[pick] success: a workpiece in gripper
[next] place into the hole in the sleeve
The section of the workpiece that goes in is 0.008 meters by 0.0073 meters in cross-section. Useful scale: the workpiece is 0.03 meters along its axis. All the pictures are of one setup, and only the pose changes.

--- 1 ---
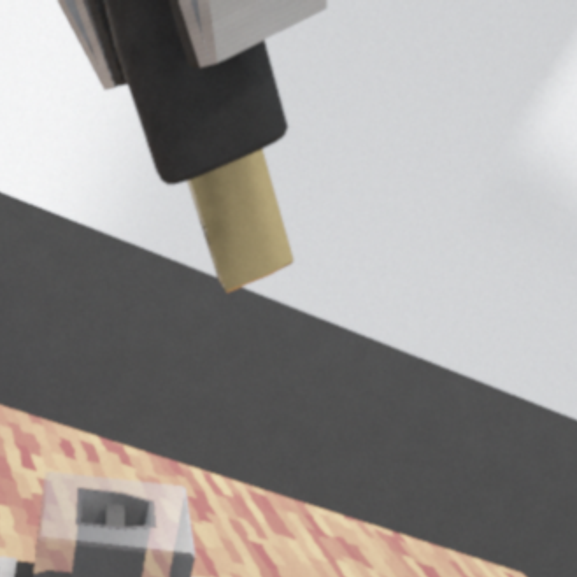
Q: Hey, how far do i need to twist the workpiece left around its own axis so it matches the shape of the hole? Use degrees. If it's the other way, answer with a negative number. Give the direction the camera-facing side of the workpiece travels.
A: 2.1
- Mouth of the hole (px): x=115, y=509
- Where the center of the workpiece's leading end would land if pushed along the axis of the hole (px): x=206, y=515

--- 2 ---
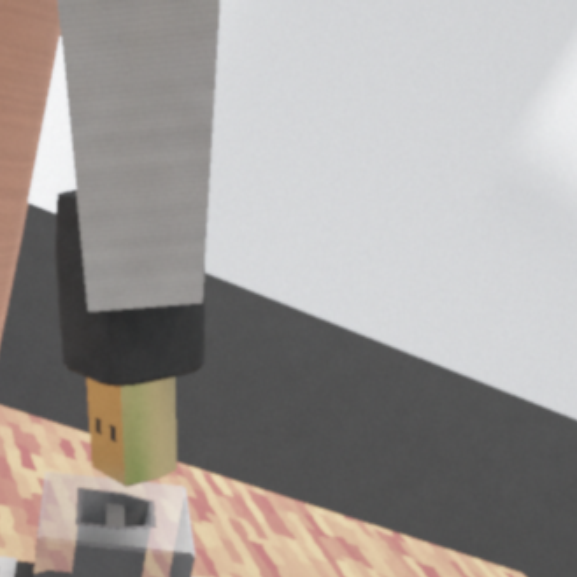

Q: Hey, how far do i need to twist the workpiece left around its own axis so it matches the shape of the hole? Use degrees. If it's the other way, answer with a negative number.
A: 27.7
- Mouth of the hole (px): x=115, y=509
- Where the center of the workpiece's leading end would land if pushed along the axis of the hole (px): x=130, y=511

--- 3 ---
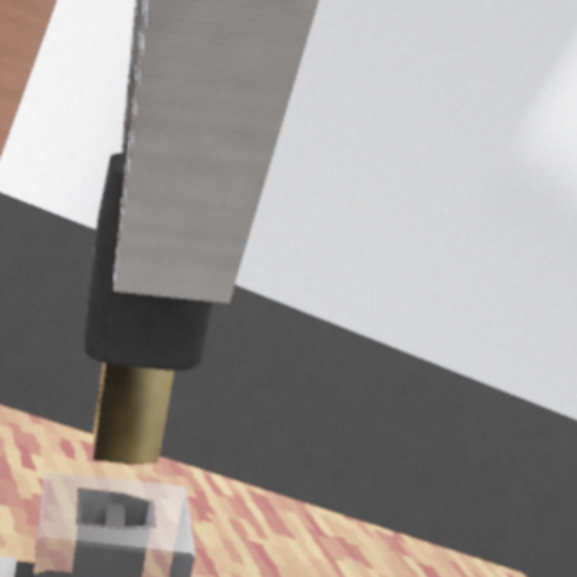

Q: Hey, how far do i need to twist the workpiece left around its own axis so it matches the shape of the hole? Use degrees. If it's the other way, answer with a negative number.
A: 0.0
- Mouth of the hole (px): x=115, y=509
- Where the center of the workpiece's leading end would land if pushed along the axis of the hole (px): x=115, y=509

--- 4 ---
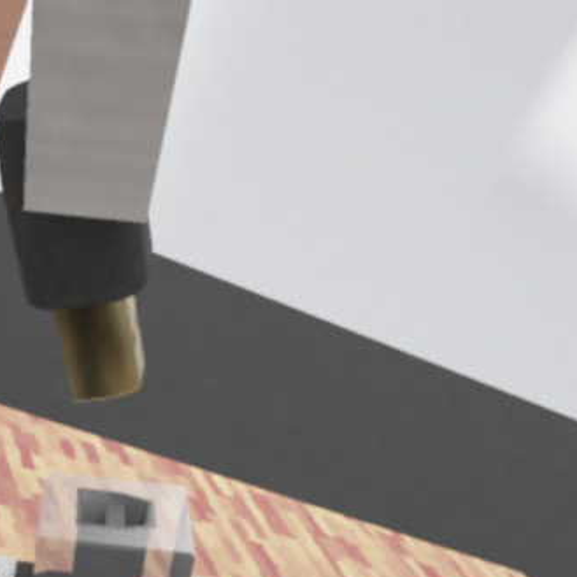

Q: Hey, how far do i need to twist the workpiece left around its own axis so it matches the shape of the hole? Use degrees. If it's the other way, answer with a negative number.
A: -4.9
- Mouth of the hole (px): x=115, y=509
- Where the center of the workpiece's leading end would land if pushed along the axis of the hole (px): x=92, y=505

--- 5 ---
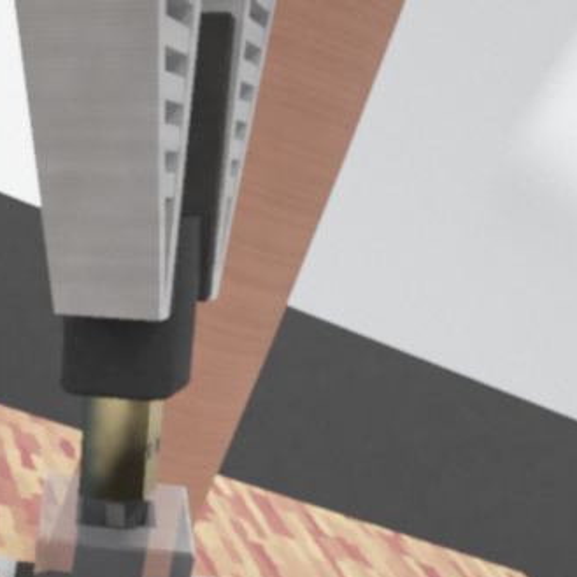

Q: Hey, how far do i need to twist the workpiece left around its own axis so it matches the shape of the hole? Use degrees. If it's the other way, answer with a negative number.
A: -18.3
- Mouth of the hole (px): x=115, y=509
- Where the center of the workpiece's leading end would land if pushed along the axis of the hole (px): x=116, y=509

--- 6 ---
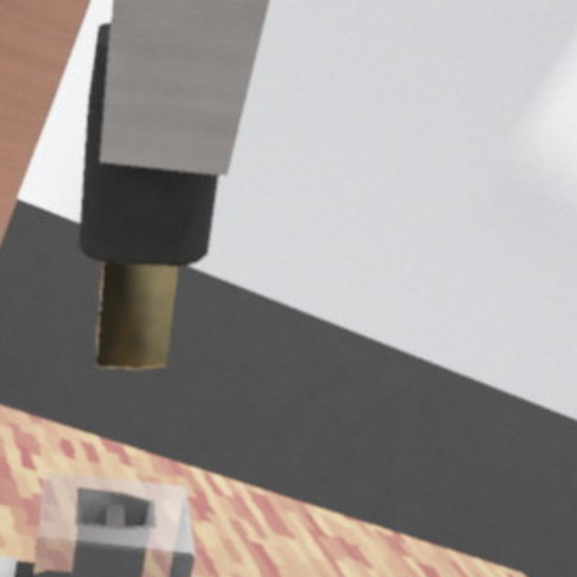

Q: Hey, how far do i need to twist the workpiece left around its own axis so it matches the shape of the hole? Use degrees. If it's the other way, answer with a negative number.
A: 0.4
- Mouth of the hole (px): x=115, y=509
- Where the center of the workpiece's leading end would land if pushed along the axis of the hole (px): x=107, y=513

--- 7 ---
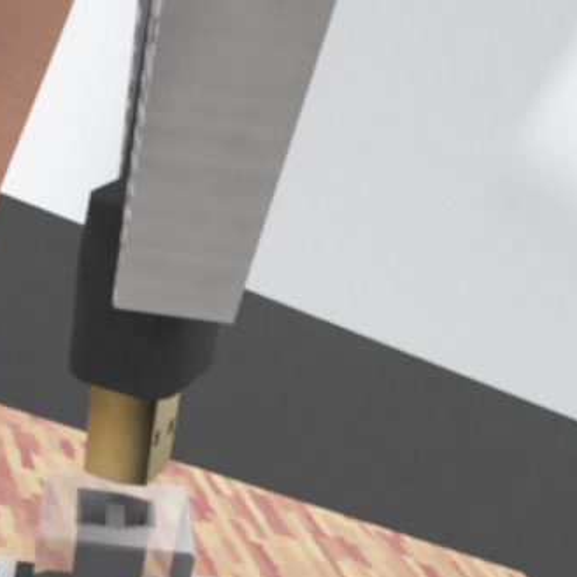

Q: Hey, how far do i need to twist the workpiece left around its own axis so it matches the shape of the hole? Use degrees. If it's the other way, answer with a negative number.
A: -27.6
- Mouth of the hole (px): x=115, y=509
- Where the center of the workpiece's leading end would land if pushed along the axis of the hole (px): x=120, y=514

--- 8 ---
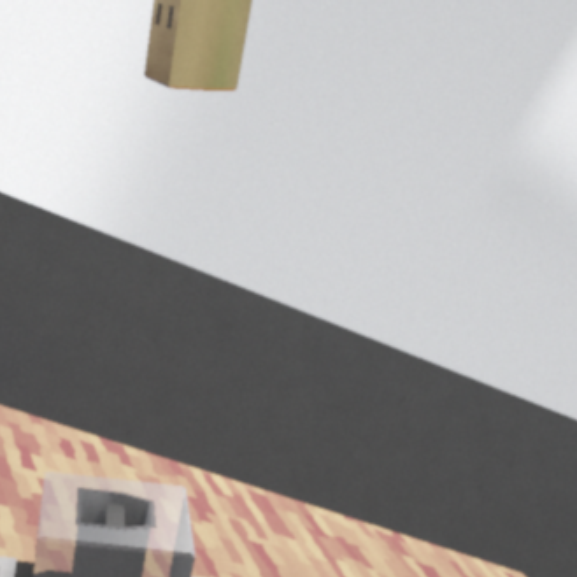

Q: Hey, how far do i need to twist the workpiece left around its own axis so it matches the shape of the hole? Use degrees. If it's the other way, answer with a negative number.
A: 15.6
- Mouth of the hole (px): x=115, y=509
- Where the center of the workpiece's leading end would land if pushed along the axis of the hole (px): x=126, y=499
